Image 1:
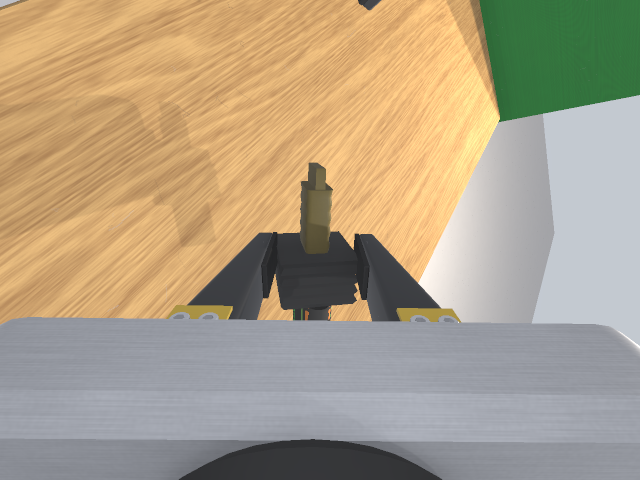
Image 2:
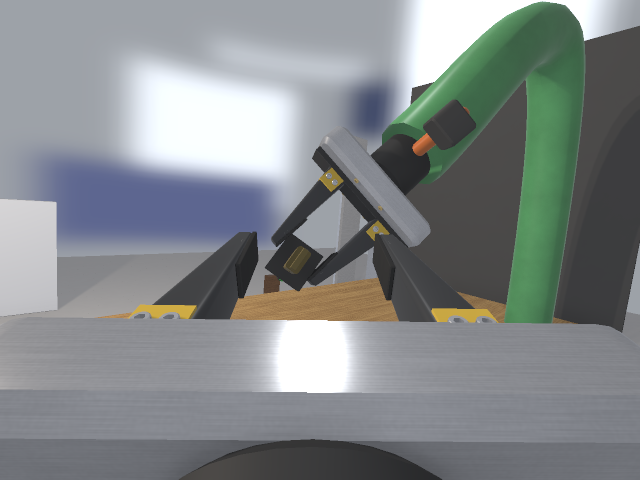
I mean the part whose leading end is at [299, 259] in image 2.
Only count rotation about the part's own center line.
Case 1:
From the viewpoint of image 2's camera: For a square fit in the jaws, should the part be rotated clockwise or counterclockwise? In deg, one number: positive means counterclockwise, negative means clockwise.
-12
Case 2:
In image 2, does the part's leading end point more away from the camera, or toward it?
toward
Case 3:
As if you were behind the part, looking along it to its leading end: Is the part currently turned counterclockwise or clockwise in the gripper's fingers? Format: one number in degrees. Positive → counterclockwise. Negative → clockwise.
-12
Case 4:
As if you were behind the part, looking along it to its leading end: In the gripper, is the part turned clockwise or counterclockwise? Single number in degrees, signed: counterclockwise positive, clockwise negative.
-12
